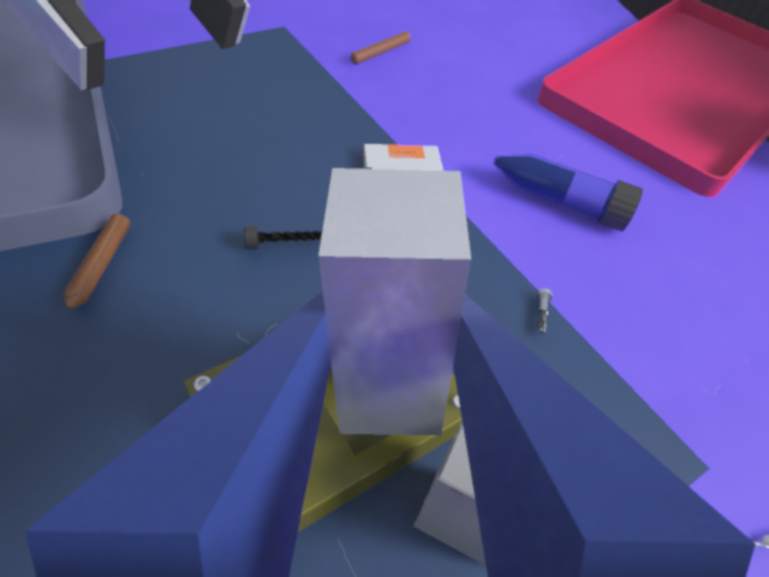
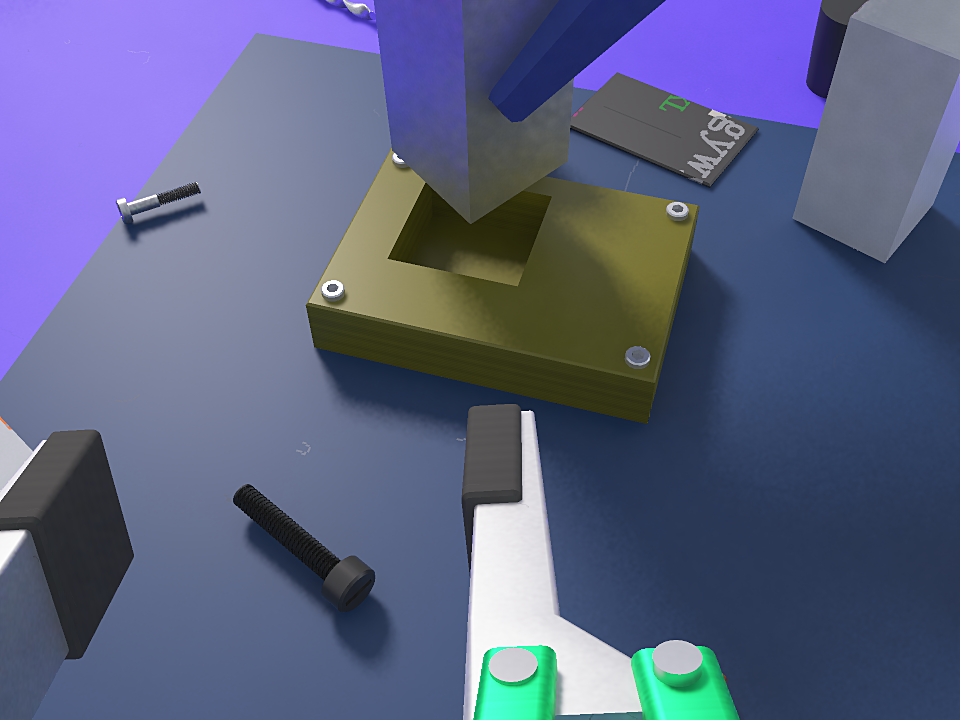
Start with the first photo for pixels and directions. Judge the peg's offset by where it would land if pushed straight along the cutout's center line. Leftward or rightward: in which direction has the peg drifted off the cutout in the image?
Rightward
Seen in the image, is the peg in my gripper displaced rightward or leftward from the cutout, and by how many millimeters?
Rightward, 6.8 mm
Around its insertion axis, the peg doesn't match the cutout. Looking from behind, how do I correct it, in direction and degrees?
Counter-clockwise by 34°
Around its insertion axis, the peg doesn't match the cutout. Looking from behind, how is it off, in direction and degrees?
Clockwise by 34°
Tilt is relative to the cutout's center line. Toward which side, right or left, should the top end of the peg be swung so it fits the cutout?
right
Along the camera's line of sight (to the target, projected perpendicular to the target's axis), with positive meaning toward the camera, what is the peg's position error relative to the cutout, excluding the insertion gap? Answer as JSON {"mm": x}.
{"mm": 6.8}
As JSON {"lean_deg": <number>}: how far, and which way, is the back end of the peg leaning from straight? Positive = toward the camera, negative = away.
{"lean_deg": -4}
